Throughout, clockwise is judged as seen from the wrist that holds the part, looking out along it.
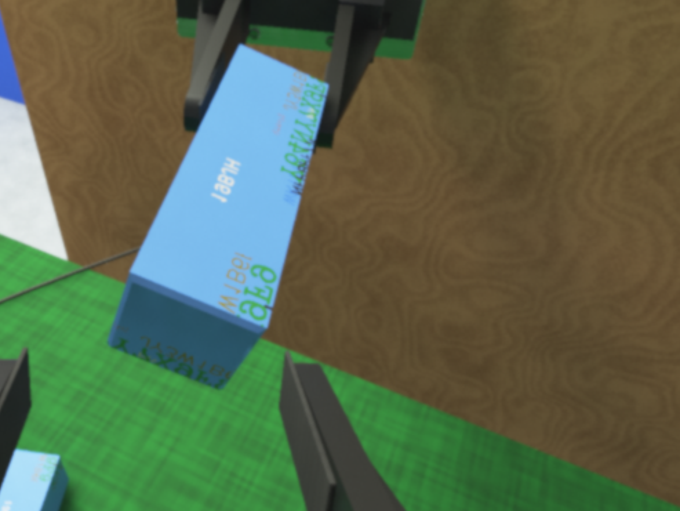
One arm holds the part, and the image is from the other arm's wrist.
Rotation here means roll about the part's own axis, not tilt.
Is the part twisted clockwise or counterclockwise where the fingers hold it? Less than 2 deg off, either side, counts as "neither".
Counterclockwise

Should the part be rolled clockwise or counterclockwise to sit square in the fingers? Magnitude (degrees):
Clockwise, 19 deg
